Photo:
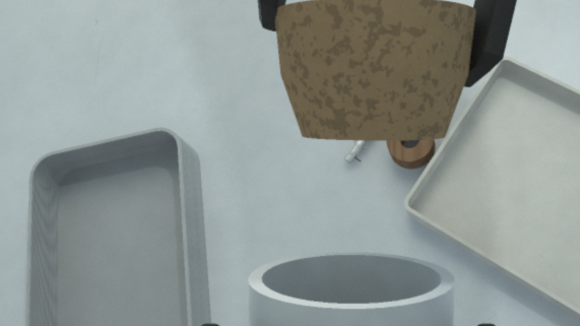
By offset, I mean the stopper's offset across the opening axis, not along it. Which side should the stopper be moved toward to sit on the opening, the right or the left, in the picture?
left
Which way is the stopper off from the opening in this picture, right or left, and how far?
Right, 4 mm
